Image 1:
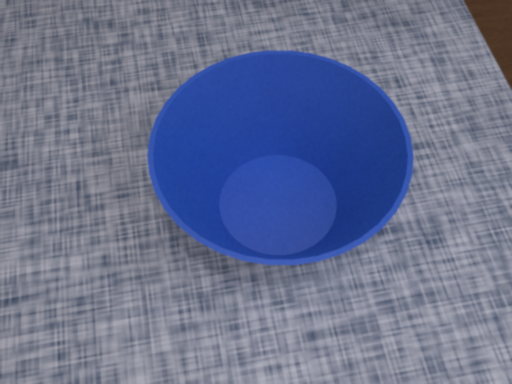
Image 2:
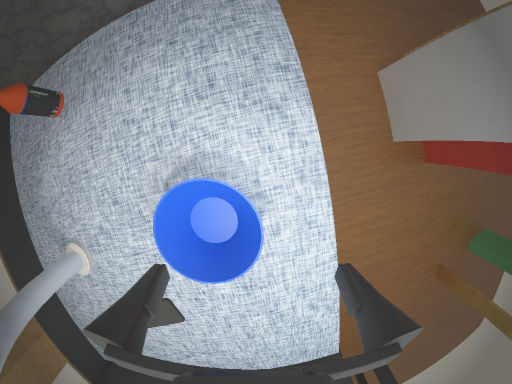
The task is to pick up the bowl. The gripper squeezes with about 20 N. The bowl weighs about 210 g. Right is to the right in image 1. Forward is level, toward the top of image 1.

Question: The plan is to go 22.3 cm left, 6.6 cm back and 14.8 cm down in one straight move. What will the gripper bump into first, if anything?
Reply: Nothing
